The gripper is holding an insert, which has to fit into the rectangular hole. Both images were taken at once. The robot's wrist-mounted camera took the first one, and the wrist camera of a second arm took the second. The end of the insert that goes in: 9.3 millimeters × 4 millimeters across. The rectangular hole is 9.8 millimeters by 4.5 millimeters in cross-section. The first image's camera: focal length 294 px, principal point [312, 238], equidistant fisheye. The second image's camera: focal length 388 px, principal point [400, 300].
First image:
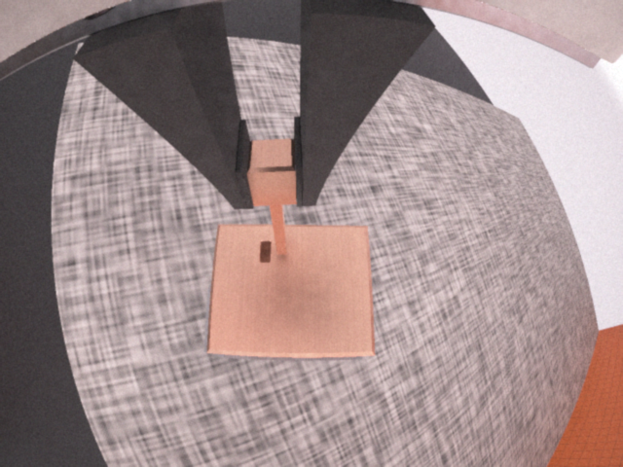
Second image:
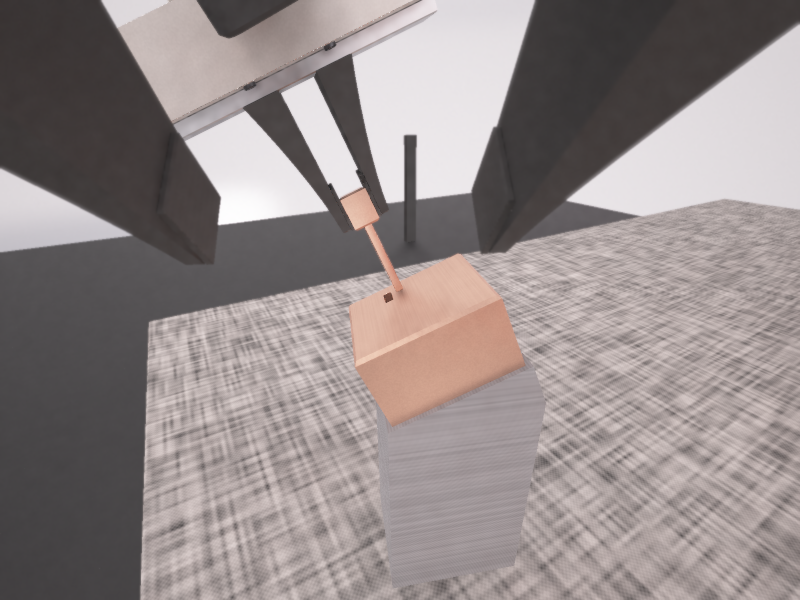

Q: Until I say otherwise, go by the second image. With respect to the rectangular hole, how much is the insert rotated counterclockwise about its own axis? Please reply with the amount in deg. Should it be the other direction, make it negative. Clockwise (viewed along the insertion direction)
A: 3

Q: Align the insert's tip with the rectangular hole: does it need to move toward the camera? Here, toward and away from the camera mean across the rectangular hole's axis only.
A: yes

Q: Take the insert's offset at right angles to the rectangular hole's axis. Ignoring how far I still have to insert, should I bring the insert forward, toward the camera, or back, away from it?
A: I should bring it forward.

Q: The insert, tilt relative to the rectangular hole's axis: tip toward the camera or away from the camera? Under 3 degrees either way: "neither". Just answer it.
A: toward

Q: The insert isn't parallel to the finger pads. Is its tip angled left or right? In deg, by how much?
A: 0 degrees
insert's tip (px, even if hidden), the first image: [281, 245]
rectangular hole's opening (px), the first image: [265, 251]
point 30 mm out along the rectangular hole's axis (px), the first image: [255, 221]
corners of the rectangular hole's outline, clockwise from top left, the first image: [260, 240], [271, 240], [270, 262], [259, 262]
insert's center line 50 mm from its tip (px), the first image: [272, 164]
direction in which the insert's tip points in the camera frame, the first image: [-0.03, 0.49, 0.87]
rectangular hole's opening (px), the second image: [388, 297]
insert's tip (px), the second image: [398, 288]
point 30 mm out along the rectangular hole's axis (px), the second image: [362, 248]
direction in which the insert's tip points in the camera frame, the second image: [0.42, 0.84, 0.34]
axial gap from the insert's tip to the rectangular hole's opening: 0.7 mm
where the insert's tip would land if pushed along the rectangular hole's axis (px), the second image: [399, 289]
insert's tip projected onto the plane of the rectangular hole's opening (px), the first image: [281, 245]
